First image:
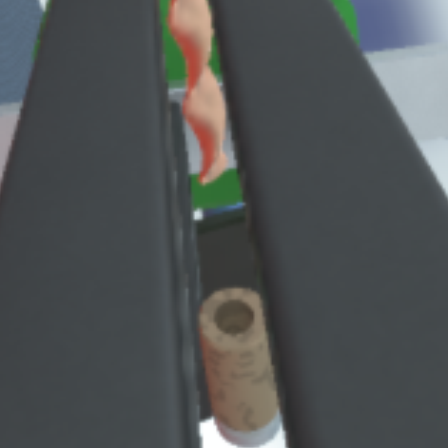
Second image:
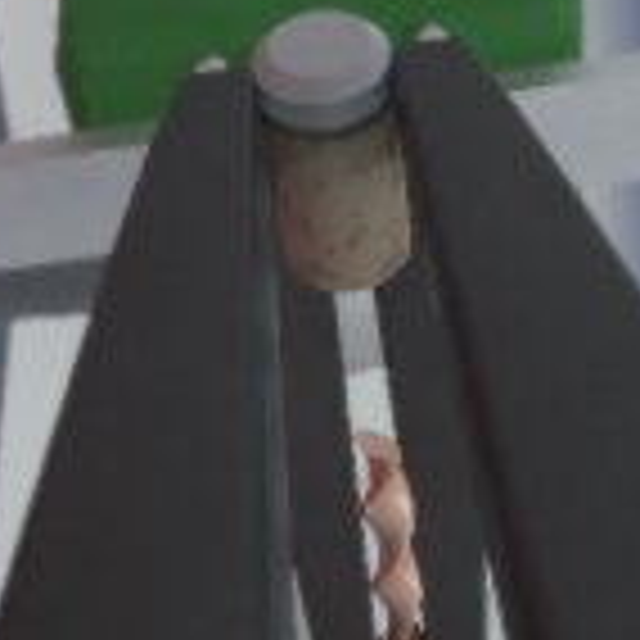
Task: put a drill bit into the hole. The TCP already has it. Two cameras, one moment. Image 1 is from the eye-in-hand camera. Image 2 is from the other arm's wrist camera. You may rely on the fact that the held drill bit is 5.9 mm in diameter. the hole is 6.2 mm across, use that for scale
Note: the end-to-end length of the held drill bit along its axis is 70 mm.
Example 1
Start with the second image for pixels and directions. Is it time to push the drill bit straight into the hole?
Yes. It's lined up and straight, so slide it straight in.
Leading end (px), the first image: [213, 170]
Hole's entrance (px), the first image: [234, 316]
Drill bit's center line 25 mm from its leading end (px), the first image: [189, 25]
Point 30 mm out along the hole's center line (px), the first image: [212, 167]
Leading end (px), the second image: [377, 444]
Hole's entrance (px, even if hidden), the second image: [348, 247]
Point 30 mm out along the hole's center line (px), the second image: [377, 448]
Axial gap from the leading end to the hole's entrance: 29 mm
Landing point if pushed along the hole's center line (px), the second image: [348, 247]
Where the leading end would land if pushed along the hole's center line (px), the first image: [234, 316]
